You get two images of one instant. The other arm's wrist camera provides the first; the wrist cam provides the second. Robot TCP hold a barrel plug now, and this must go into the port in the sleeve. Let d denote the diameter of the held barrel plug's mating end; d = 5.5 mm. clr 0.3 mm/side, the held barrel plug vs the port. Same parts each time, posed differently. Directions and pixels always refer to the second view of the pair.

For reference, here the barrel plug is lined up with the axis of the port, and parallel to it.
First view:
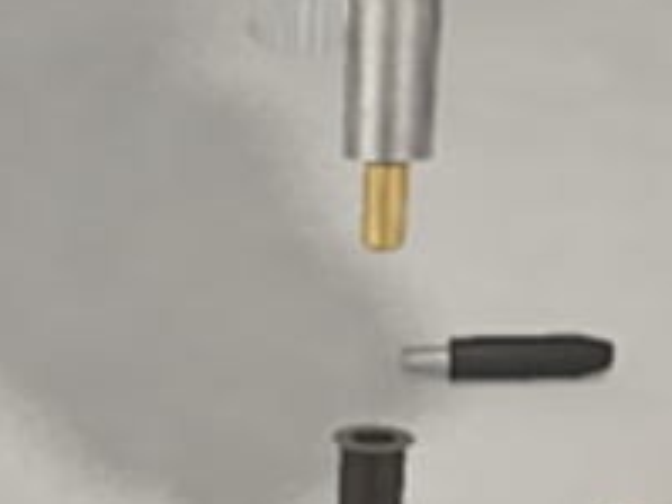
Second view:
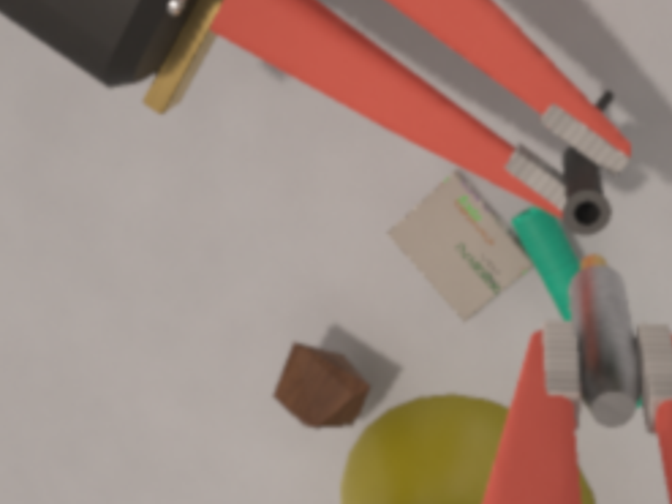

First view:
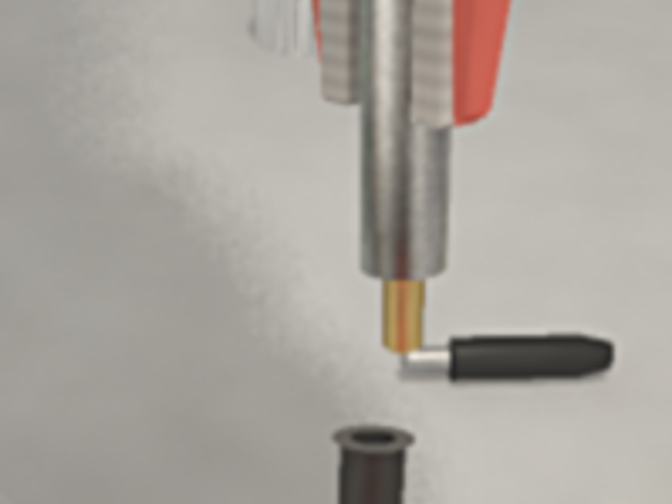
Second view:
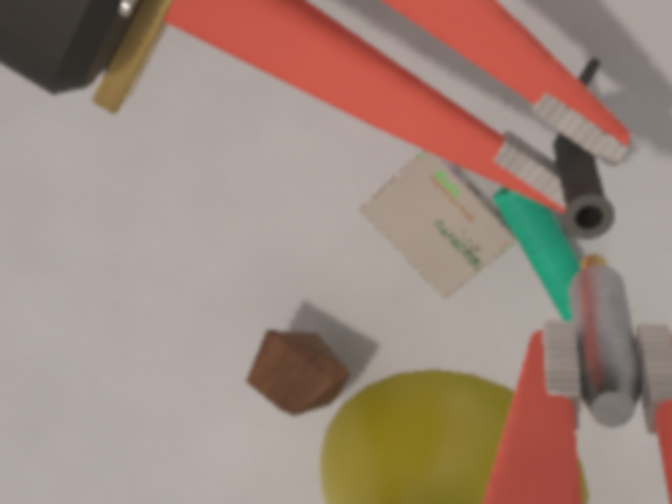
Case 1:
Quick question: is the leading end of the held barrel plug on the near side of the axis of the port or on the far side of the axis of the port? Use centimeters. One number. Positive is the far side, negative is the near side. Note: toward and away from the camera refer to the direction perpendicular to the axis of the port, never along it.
+0.38
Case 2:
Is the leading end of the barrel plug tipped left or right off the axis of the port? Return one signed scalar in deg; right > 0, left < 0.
+2
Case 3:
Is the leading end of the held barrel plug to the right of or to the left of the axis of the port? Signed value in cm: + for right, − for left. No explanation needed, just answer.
-0.12
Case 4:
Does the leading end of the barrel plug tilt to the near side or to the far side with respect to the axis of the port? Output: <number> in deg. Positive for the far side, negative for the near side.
+8
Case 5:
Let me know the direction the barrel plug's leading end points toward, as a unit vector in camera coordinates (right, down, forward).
[0.04, -0.53, 0.85]

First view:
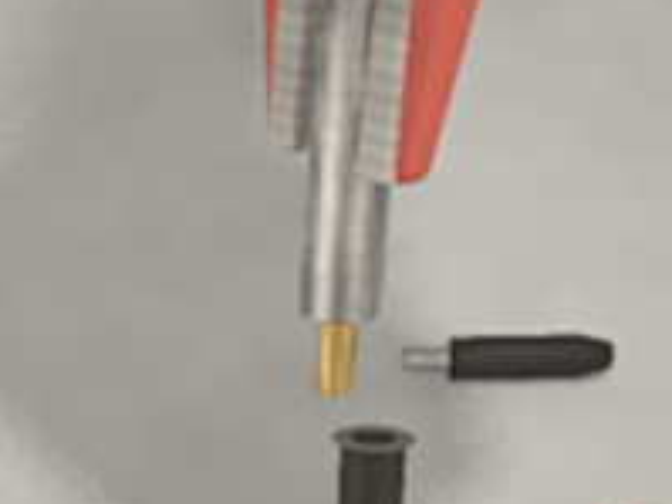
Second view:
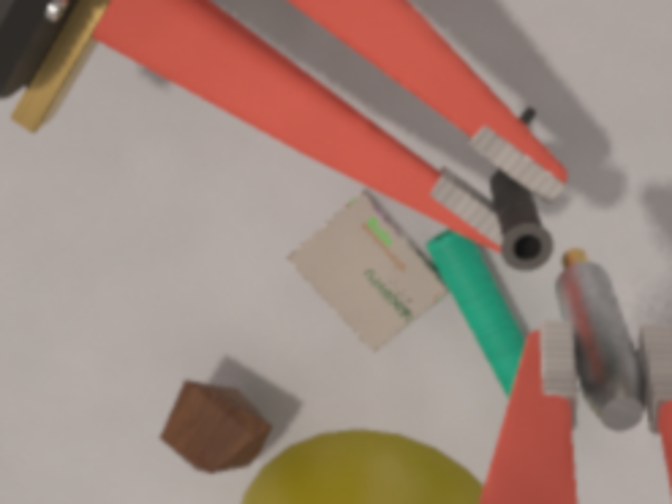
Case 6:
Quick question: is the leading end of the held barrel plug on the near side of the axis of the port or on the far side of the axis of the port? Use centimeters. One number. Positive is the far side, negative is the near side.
+0.37
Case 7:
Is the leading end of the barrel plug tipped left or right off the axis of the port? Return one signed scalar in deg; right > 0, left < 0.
+2
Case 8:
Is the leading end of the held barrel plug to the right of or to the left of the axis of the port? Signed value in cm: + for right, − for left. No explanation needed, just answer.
+0.83
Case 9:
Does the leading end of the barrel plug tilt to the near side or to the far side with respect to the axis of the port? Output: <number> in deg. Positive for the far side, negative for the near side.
-2
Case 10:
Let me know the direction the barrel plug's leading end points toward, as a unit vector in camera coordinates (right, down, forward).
[-0.07, -0.57, 0.82]

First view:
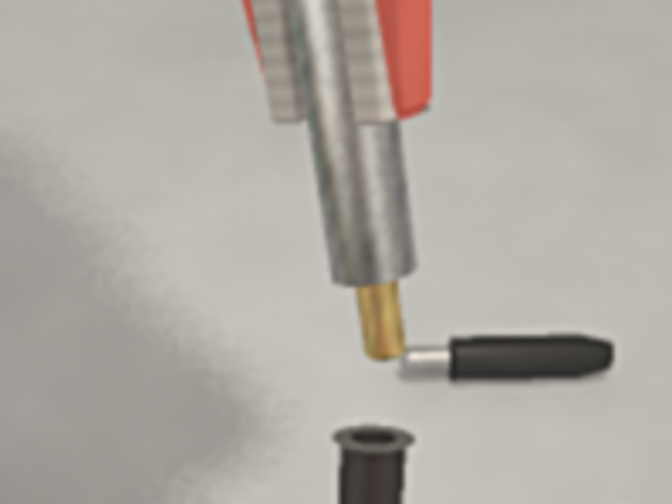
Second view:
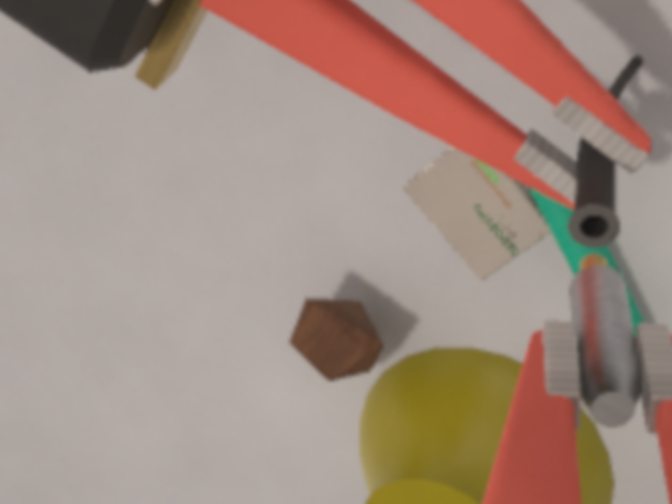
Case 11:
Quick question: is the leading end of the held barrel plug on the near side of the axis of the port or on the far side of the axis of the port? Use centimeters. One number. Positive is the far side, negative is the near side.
+0.17
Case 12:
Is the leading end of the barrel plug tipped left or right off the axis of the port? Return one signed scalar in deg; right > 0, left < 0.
-4
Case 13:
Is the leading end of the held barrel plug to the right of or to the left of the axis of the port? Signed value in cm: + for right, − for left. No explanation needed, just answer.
+0.02
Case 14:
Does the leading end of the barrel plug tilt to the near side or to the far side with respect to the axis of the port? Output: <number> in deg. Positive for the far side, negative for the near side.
+10
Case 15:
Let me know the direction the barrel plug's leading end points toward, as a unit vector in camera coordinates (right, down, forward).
[0.04, -0.53, 0.85]

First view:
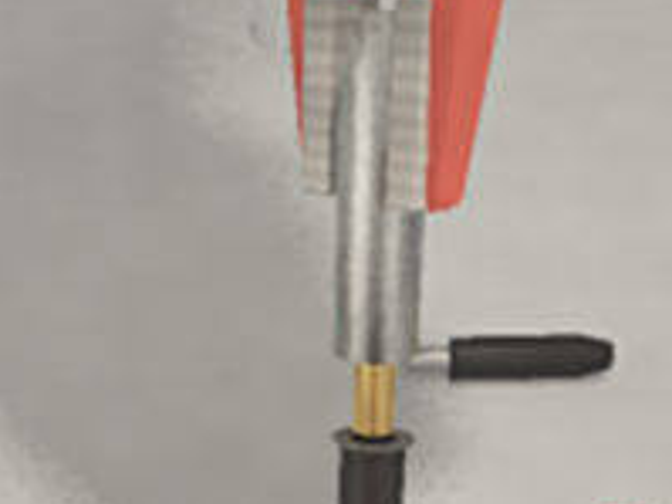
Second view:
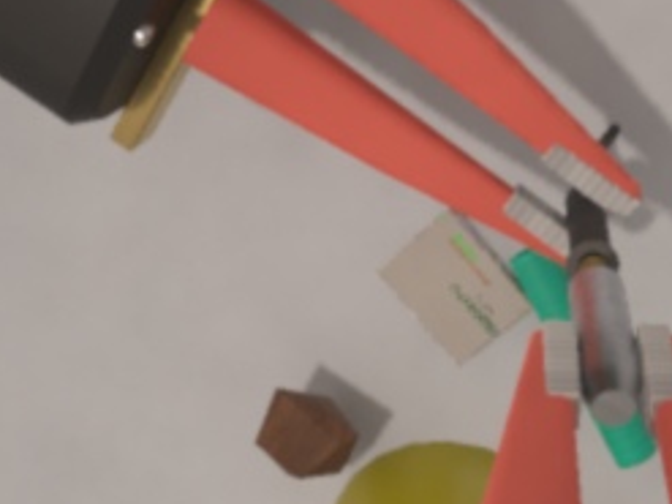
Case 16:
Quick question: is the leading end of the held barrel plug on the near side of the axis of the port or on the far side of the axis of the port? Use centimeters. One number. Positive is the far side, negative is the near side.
-0.01
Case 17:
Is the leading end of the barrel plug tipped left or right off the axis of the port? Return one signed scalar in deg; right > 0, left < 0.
0
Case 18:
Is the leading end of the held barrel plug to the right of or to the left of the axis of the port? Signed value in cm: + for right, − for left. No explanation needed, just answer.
+0.01
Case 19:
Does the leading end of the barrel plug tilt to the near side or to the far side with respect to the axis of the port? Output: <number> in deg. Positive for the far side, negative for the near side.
+1
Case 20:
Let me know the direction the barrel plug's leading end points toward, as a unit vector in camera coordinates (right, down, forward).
[0.04, -0.52, 0.86]

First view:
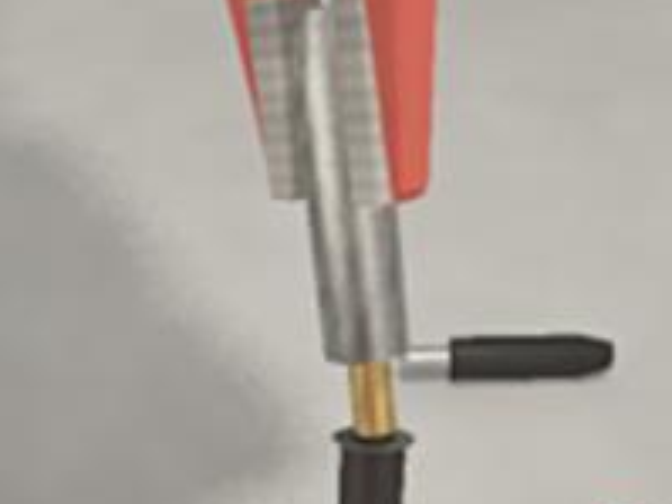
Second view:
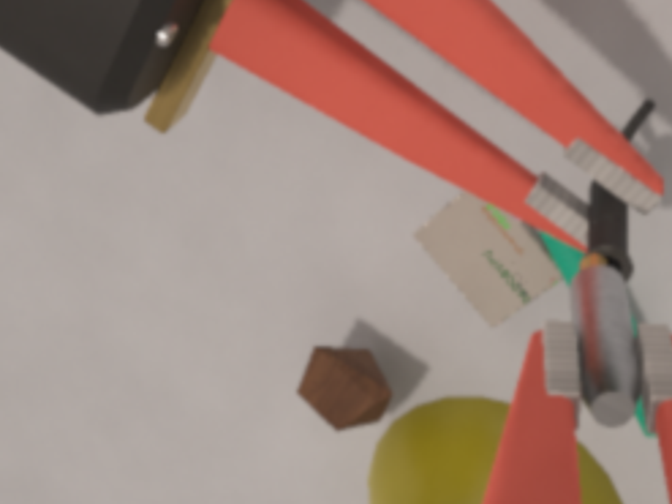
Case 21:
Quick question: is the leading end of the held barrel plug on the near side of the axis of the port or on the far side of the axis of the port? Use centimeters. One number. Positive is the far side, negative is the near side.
-0.20
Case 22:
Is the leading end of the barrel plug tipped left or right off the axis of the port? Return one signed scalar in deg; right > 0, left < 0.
-5
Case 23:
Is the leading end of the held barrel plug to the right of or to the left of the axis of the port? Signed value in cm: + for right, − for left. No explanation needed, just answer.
-0.26
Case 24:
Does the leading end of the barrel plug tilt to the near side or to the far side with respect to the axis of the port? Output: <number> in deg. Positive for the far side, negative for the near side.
+7
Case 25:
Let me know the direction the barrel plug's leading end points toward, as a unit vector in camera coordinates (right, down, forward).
[0.04, -0.53, 0.85]
